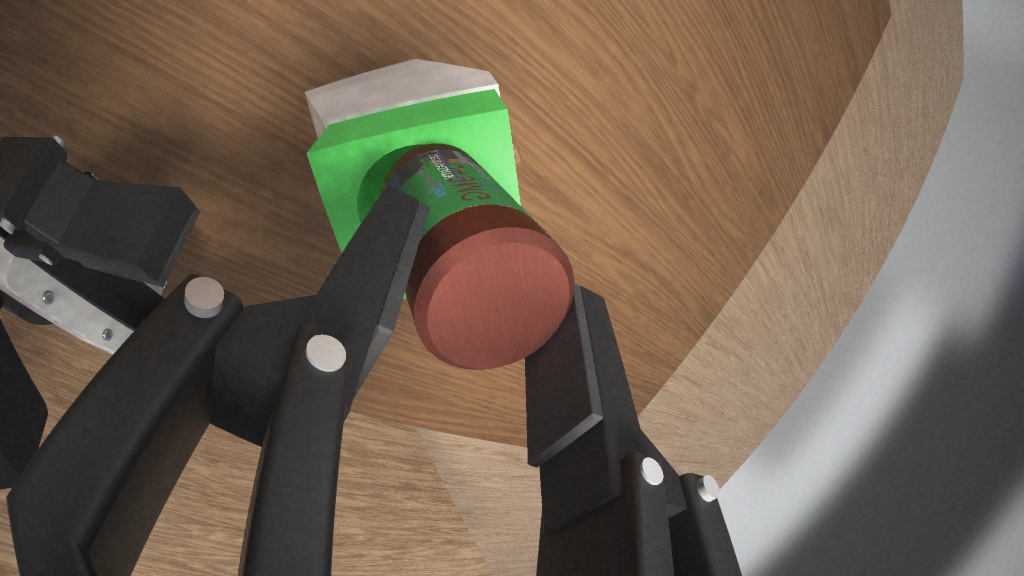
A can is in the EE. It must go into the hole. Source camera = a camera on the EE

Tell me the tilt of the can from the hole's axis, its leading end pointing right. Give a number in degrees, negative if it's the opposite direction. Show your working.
Leading end at x=432, y=192
50 mm back along its center line: x=479, y=273
If it were straight, that would be at x=433, y=290
The difference has a component of 45.6 px right
At about 4.79 px/mm, that's 45.6 / 4.79 = 9.5 mm
Its tail end leans asin(9.5 / 50) = 11° that way, so its leading end points left
So: -11

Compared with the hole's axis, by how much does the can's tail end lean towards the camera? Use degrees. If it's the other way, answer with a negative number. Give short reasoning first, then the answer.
Leading end at x=432, y=192
50 mm back along its center line: x=479, y=273
If it were straight, that would be at x=433, y=290
The difference has a component of 13.8 px towards the camera
At about 3.95 px/mm, that's 13.8 / 3.95 = 3.5 mm
Its tail end leans asin(3.5 / 50) = 4° that way, so its leading end points away from the camera
So: 4

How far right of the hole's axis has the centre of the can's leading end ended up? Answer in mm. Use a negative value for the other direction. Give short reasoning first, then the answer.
Leading end at x=432, y=192, hole at x=421, y=206
Gap along the axis ≈ 5.5 mm
Pushed straight in, it lands at x=432, y=185
Its miss has a component of 10.6 px right
Scale that way ≈ 3.15 px/mm
Offset = 10.6 / 3.15 = 3.4 mm
So: 3.4

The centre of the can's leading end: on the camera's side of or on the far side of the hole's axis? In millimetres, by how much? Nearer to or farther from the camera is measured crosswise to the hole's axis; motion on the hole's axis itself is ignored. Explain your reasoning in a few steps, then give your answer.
Leading end at x=432, y=192, hole at x=421, y=206
Gap along the axis ≈ 5.5 mm
Pushed straight in, it lands at x=432, y=185
Its miss has a component of 21.1 px towards the camera
Scale that way ≈ 2.88 px/mm
Offset = 21.1 / 2.88 = 7.3 mm
So: 7.3 mm to the camera's side

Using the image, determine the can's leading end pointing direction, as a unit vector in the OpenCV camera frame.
[-0.34, -0.51, 0.79]
